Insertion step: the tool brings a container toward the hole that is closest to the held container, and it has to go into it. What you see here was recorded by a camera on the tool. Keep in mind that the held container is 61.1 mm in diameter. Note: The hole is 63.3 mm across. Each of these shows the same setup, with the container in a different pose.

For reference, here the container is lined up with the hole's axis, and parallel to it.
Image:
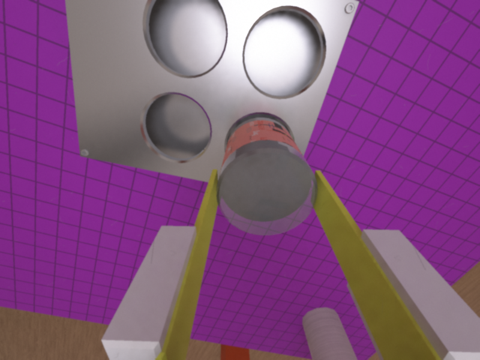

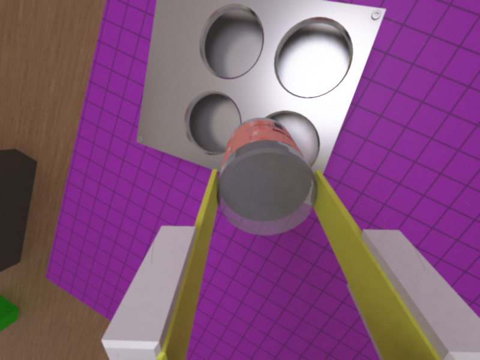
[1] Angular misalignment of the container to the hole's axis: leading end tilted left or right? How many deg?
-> 16 degrees left

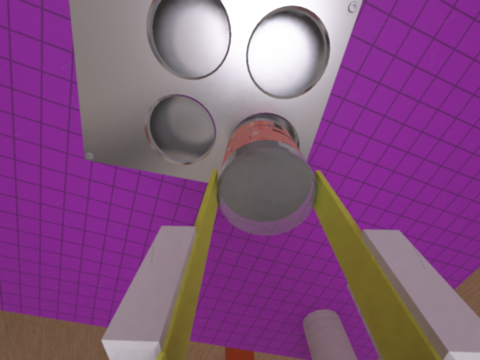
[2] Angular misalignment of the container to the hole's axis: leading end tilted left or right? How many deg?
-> 0 degrees
